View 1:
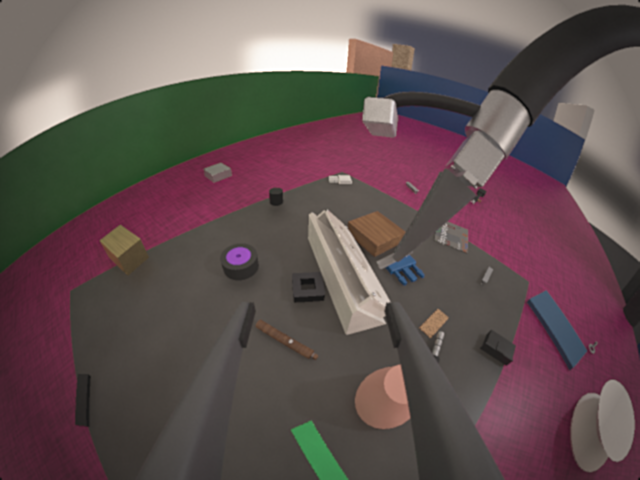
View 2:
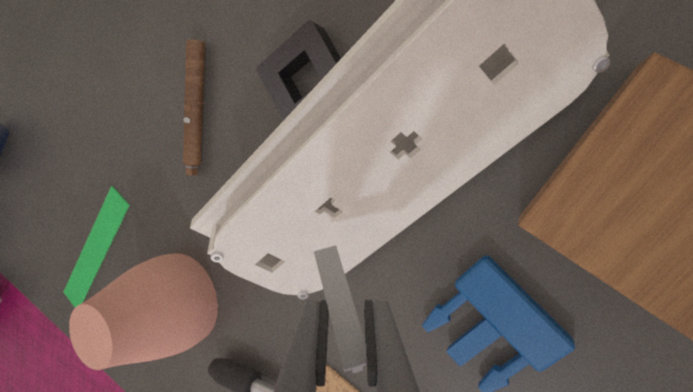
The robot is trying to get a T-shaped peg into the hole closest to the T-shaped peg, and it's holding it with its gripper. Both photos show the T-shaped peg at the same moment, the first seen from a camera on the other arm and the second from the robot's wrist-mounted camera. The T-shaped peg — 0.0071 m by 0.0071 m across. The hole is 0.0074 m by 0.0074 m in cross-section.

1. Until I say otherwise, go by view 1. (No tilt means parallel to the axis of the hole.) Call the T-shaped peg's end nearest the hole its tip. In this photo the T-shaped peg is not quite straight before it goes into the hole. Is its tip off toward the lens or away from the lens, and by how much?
Toward the lens, 10°
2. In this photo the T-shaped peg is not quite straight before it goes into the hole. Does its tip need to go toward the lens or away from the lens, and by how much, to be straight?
Away from the lens, 10°
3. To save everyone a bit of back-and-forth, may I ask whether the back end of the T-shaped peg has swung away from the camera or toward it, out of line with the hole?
Away
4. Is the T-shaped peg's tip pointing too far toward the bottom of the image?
No
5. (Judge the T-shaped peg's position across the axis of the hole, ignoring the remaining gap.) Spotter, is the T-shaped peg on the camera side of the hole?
Yes
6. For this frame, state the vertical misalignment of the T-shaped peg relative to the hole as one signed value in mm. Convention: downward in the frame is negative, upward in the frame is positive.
-6.2 mm
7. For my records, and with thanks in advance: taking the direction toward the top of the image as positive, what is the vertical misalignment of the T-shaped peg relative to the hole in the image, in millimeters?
-6.2 mm
